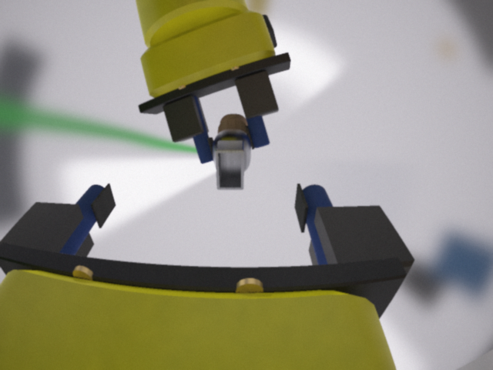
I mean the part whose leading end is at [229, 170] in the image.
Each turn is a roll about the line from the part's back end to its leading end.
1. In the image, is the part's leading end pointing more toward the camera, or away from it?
toward
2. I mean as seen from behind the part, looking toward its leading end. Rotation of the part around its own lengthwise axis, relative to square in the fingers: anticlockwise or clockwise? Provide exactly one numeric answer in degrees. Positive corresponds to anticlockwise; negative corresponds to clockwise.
18.5
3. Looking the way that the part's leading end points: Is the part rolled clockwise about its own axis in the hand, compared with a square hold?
no
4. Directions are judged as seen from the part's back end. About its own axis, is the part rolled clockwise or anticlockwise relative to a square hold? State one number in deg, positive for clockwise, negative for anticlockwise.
-18.5
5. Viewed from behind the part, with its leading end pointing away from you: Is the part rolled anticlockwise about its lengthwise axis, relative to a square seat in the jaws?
yes
